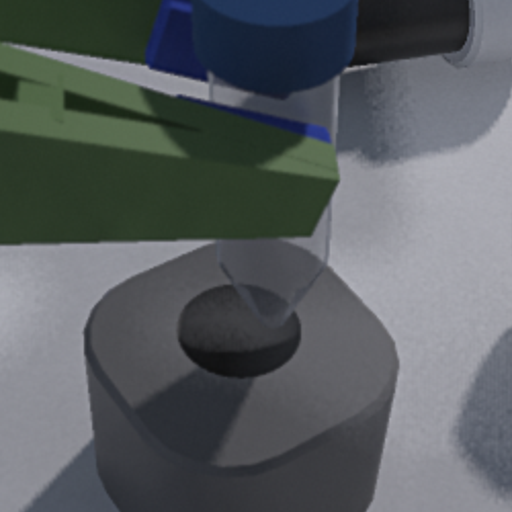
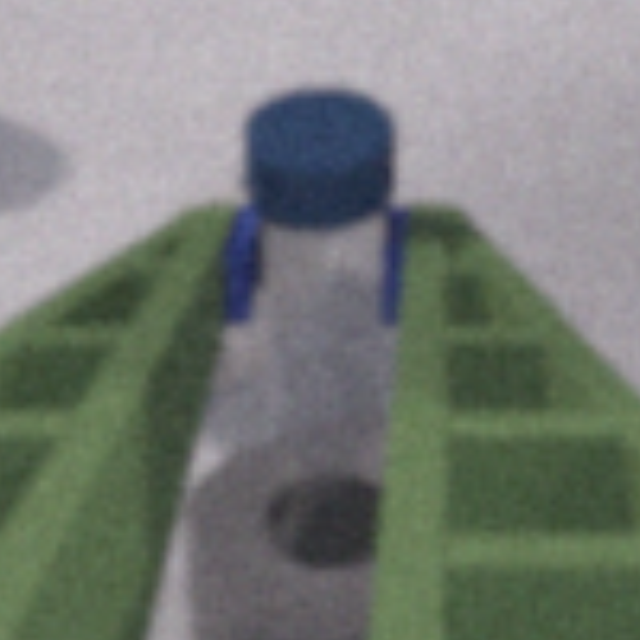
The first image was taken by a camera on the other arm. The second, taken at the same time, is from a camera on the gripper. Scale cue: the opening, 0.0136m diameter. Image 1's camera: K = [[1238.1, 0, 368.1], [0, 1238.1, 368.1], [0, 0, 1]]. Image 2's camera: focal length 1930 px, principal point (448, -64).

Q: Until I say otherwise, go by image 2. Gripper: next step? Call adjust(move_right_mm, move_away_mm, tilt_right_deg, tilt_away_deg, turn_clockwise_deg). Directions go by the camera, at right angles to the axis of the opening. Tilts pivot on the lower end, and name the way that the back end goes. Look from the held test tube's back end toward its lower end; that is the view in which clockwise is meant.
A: adjust(-0.2, -3.6, 0, 2, 0)
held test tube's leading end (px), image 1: (272, 318)
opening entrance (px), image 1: (239, 329)
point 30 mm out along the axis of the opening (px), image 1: (248, 114)
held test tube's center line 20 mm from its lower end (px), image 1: (273, 181)
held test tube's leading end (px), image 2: (332, 483)
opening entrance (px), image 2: (331, 520)
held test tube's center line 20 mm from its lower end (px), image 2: (326, 327)
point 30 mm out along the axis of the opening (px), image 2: (323, 270)
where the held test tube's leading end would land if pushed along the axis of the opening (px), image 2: (332, 495)
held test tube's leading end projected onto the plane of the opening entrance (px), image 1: (271, 327)
